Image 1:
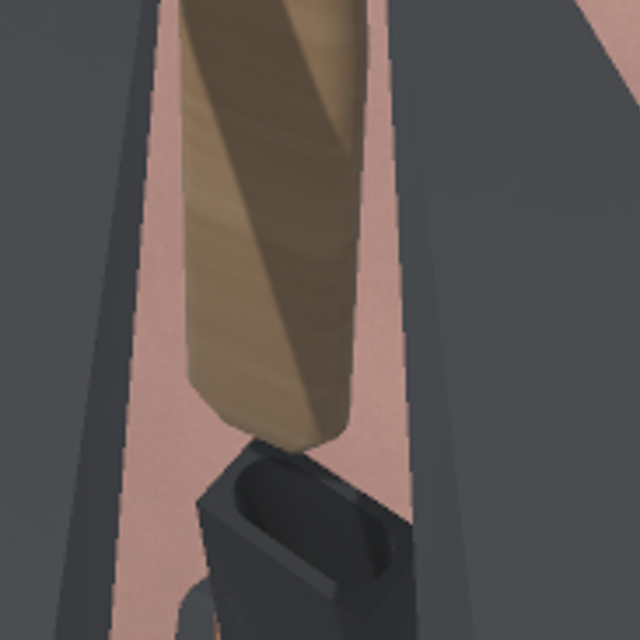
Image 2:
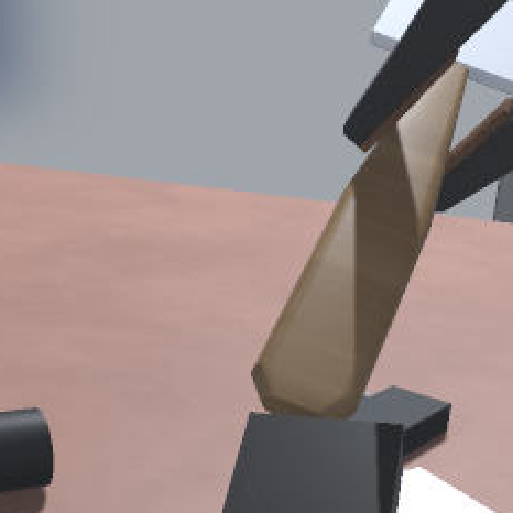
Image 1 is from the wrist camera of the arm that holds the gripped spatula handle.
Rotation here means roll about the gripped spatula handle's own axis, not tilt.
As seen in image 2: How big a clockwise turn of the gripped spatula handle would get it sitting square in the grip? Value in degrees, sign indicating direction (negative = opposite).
+25

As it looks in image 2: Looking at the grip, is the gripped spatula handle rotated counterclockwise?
yes

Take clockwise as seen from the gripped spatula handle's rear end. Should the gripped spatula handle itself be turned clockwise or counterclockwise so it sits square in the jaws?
counterclockwise

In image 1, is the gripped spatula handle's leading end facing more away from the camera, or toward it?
away
